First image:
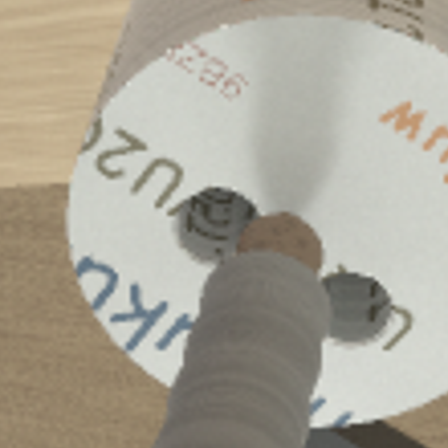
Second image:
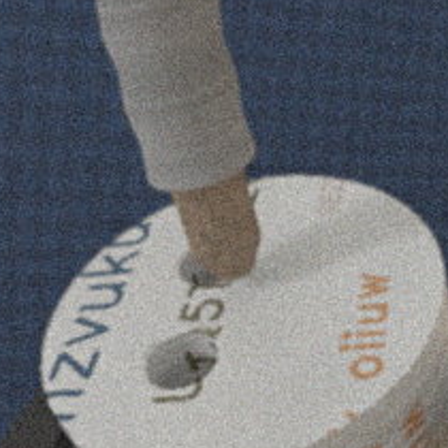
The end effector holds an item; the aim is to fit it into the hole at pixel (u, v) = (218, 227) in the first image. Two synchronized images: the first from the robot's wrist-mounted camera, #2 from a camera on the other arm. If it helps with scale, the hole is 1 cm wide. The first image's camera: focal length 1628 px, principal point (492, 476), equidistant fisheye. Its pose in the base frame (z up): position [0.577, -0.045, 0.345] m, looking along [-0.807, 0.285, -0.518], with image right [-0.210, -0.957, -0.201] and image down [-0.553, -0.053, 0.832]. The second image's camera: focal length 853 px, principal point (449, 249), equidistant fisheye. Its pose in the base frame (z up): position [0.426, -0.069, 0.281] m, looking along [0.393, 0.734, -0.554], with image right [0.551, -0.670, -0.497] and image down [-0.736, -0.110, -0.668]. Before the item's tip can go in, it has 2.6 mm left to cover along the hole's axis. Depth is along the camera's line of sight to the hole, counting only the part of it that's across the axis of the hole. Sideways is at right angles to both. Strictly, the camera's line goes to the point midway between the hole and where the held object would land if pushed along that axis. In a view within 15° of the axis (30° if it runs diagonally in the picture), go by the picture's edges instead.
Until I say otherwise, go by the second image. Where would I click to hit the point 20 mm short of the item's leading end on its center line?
(193, 135)

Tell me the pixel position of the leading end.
(235, 269)

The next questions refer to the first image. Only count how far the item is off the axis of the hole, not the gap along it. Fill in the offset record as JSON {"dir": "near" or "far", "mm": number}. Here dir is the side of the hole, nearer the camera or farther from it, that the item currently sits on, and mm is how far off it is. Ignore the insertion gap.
{"dir": "near", "mm": 2.0}

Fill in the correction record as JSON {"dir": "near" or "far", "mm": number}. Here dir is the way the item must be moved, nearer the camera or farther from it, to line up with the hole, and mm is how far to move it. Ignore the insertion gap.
{"dir": "far", "mm": 2.0}

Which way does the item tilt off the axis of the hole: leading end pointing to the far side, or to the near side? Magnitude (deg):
2° to the far side

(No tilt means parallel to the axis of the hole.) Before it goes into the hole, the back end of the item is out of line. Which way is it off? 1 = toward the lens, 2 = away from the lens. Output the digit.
1

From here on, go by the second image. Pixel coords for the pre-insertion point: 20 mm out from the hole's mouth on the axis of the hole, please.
(168, 140)

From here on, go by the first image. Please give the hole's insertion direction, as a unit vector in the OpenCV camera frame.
[-0.05, -0.65, 0.76]

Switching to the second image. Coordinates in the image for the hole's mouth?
(212, 259)

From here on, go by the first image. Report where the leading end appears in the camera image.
(285, 232)

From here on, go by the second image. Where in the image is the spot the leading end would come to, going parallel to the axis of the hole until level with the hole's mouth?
(240, 283)

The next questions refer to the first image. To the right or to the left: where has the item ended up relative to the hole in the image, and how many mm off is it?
To the right, 7.6 mm

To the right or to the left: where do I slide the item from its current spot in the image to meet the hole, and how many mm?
To the left, 7.6 mm

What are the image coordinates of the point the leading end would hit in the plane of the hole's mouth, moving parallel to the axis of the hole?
(286, 221)

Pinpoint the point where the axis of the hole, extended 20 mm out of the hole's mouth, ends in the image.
(202, 327)

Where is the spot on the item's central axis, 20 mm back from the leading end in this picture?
(260, 327)

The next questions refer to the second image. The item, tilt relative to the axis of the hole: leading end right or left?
left

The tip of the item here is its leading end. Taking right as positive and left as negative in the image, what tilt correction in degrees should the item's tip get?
2°
